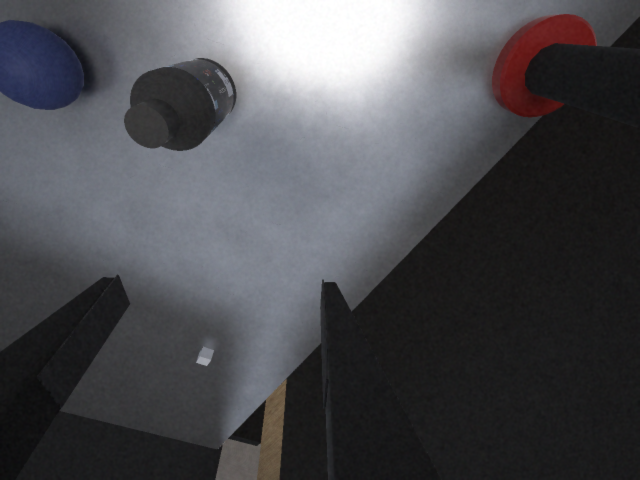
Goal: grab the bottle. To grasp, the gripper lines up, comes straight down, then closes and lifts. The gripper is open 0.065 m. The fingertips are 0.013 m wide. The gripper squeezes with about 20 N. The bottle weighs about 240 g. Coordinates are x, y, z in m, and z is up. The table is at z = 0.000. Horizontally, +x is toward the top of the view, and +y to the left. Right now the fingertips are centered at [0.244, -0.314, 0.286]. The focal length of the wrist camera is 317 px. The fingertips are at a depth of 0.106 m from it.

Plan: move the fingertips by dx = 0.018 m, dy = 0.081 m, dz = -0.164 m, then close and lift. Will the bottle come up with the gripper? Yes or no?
Yes

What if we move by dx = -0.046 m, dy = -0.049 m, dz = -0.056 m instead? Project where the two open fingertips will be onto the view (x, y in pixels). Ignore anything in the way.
[290, 280] and [404, 282]

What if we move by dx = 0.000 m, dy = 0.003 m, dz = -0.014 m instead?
[135, 263] and [312, 267]
